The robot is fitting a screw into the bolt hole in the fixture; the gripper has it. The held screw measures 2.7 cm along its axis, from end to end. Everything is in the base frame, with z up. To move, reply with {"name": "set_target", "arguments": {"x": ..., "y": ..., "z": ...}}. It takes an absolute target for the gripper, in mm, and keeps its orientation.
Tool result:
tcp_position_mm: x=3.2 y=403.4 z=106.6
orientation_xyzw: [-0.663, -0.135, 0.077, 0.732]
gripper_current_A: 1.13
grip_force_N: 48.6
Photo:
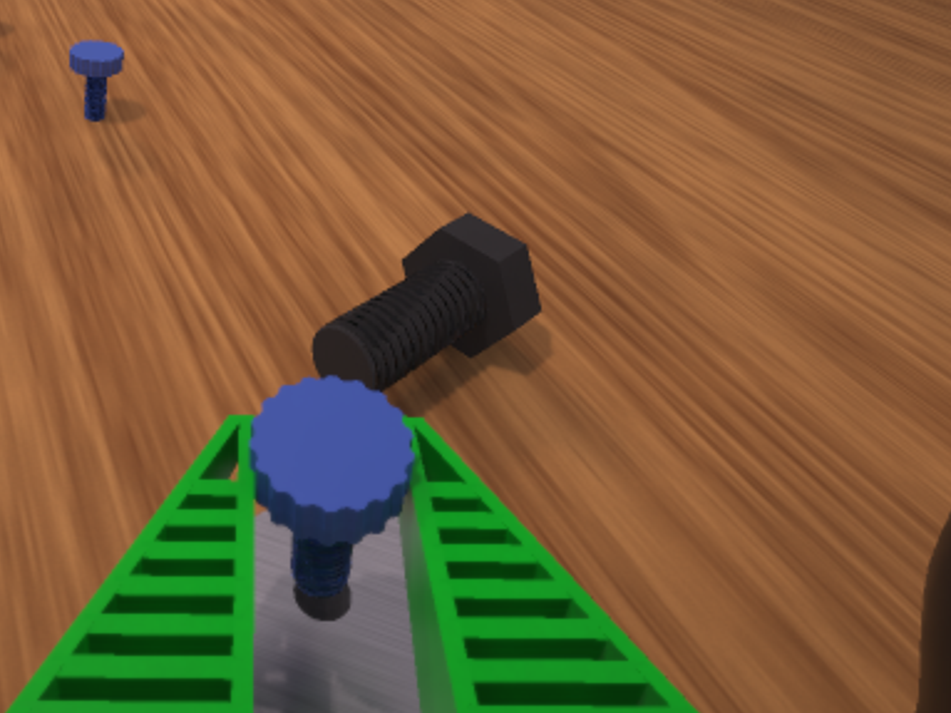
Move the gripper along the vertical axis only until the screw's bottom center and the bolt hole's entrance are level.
{"name": "set_target", "arguments": {"x": 3.2, "y": 403.4, "z": 96.7}}
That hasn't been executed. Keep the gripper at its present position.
{"name": "set_target", "arguments": {"x": 3.2, "y": 403.4, "z": 106.6}}
